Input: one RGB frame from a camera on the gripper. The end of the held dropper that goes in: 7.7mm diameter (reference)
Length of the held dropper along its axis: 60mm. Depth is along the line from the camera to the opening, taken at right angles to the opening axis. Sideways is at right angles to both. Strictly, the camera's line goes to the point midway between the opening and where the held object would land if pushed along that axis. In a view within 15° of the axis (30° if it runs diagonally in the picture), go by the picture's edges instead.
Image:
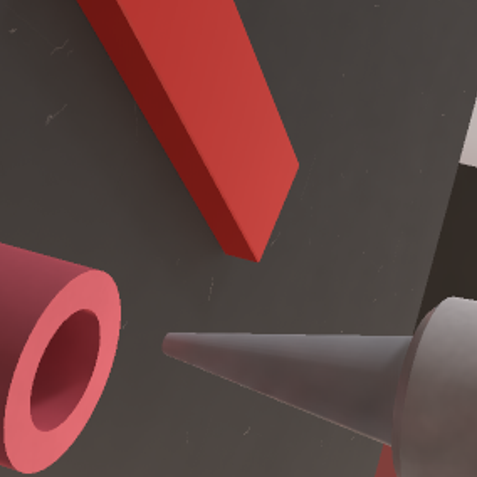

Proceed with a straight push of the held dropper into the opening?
No. Tilt the held dropper's rear end 3.8° down in the image and 7.6° away from the camera, pivoting on its leading end. Move the held dropper 4 mm down in the image and 3 mm towards the camera. Then slide it straight in.
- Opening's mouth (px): [66, 369]
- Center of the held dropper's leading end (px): [167, 343]
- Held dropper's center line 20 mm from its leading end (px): [421, 394]
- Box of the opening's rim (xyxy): [29, 308, 100, 431]
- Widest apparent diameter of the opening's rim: 131 px
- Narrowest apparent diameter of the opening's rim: 54 px
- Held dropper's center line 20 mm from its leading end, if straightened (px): [425, 417]
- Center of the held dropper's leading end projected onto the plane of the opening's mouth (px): [101, 324]
